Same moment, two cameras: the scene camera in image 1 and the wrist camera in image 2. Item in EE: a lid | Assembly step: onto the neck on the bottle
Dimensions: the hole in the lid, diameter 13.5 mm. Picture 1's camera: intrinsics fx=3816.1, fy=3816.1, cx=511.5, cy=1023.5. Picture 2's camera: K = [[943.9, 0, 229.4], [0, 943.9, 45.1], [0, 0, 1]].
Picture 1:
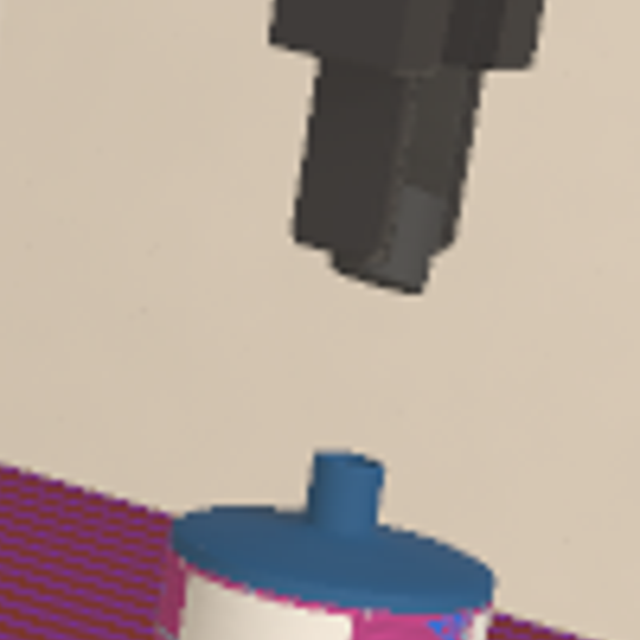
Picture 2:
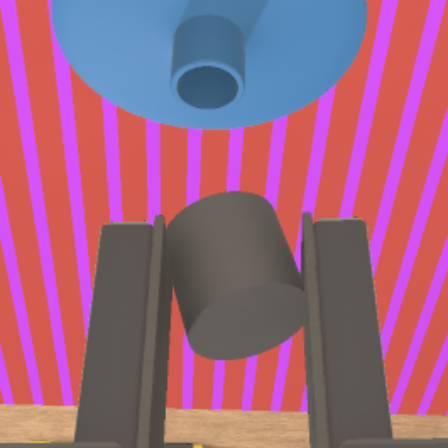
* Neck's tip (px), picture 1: (349, 459)
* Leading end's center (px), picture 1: (375, 280)
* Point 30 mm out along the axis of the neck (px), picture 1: (378, 290)
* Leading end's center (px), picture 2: (218, 229)
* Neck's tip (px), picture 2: (207, 88)
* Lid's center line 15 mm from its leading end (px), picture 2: (248, 316)
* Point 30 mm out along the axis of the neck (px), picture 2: (202, 231)
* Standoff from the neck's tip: 31.1 mm
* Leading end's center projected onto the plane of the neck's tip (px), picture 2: (221, 79)
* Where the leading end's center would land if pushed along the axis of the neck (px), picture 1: (346, 455)
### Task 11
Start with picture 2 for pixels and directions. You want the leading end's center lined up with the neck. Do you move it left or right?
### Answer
Left
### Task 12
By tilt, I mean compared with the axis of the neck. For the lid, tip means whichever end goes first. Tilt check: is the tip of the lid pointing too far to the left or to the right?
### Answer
left
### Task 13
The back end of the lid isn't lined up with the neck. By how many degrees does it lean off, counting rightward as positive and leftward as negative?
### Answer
+16°
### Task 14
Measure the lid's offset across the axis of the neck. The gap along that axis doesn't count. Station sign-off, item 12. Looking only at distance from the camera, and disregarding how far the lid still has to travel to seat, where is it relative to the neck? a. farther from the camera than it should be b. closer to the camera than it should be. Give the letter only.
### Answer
b
